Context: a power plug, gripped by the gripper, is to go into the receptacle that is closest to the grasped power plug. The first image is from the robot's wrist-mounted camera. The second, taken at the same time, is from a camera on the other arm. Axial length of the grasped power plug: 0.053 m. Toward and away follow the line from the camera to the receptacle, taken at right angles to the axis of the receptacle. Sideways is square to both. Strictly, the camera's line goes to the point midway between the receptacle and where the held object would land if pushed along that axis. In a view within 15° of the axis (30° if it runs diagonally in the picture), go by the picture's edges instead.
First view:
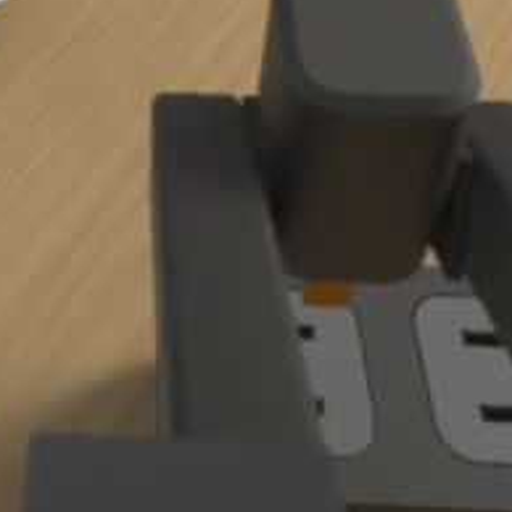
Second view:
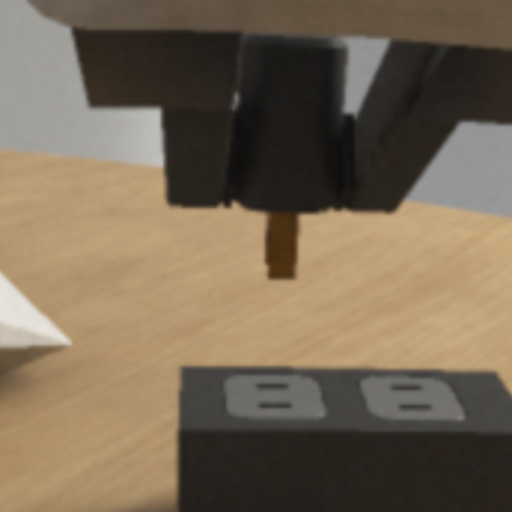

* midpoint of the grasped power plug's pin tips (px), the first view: x=318, y=264
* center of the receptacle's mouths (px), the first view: x=295, y=367
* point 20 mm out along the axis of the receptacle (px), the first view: x=310, y=303
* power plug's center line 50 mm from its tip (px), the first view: x=369, y=35
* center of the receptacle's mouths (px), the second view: x=273, y=395
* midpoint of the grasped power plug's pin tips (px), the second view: x=279, y=271
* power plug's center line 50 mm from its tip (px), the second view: x=292, y=49
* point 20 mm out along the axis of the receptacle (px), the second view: x=276, y=312
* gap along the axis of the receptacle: 29 mm
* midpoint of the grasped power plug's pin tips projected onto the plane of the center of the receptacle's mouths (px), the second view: x=274, y=394
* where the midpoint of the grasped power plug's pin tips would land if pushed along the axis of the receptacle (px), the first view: x=296, y=363
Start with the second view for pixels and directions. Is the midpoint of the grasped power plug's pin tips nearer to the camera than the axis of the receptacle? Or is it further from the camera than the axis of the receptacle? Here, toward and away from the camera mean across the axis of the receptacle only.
further
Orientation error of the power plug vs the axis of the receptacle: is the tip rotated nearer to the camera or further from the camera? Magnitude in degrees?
0°
